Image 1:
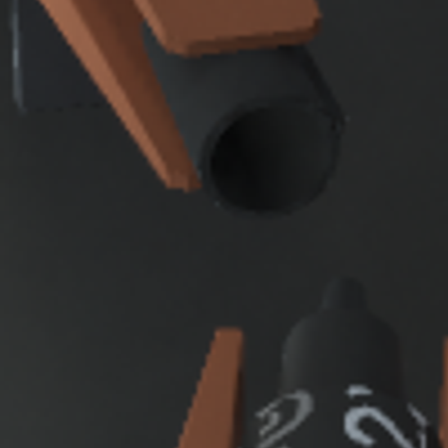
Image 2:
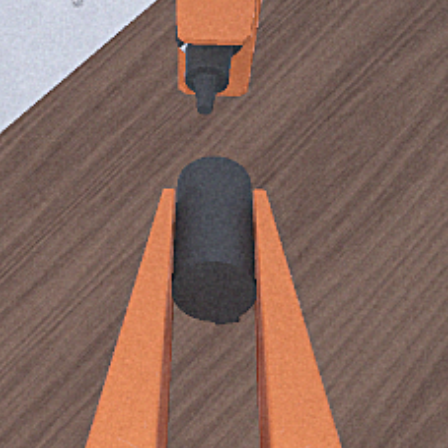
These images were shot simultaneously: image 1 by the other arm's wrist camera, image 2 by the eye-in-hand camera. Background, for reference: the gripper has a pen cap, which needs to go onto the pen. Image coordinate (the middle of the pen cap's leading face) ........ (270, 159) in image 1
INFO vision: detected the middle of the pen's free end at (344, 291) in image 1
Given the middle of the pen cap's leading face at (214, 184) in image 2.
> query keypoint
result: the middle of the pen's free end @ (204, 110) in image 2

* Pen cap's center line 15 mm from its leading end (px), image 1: (236, 89)
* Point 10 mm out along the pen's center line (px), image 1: (346, 226)
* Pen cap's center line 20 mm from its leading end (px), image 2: (213, 251)
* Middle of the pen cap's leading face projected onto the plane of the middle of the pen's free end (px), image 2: (220, 88)
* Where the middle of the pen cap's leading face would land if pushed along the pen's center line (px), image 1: (257, 318)
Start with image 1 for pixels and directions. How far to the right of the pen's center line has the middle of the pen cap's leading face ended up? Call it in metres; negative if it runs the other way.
-0.0079
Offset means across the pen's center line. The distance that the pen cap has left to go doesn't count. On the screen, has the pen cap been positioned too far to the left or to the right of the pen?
It has been positioned too far to the left.
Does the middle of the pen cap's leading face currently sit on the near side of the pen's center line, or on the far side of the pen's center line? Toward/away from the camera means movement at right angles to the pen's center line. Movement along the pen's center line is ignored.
Far side
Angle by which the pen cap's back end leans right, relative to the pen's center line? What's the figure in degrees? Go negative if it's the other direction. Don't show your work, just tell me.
-16.8
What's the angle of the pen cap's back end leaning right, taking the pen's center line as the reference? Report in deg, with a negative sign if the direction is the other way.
-16.8
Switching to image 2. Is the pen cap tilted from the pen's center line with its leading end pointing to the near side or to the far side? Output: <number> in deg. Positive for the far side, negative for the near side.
17.0
